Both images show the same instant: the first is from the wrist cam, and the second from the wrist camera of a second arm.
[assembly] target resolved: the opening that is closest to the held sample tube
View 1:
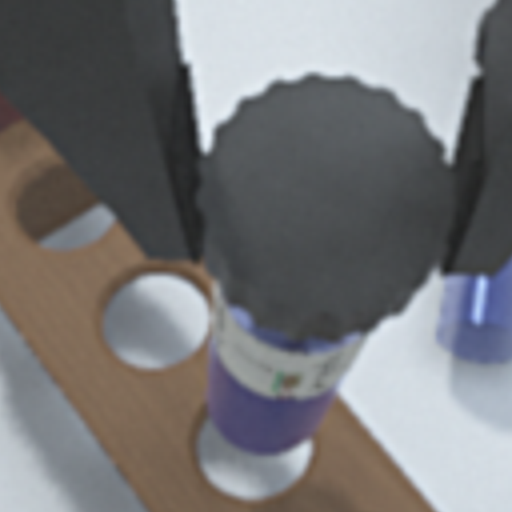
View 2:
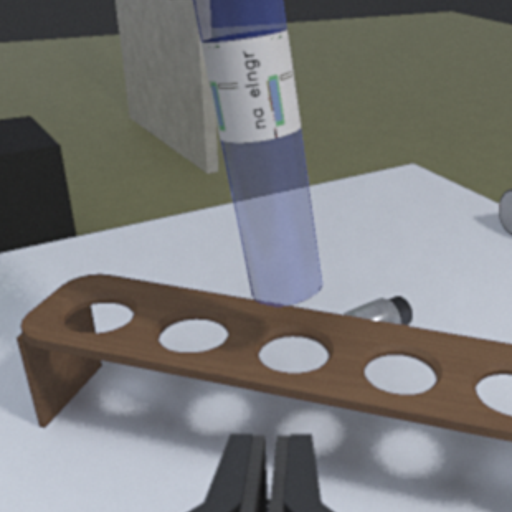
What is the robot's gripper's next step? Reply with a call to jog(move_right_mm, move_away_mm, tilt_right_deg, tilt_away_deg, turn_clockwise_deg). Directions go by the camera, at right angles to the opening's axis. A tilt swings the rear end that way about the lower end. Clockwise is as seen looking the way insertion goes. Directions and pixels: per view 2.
jog(2.6, 2.1, 9, -5, 0)
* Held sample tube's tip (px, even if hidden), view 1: [266, 397]
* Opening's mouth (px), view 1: [253, 440]
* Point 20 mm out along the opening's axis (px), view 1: [251, 410]
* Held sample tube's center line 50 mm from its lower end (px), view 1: [284, 336]
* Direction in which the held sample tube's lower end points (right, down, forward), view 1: [-0.09, 0.29, 0.95]
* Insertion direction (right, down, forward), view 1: [-0.01, 0.44, 0.90]
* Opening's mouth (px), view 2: [293, 347]
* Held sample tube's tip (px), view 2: [287, 290]
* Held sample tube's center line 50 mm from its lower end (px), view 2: [264, 155]
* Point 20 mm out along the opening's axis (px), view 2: [294, 304]
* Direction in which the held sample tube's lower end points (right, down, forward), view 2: [0.12, 0.88, 0.47]
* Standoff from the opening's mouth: 27.1 mm
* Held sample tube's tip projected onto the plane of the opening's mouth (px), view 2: [287, 350]
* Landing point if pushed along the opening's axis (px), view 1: [267, 440]
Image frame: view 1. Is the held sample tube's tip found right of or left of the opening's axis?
Right
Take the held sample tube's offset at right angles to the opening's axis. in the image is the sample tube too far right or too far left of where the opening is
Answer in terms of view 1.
too far right
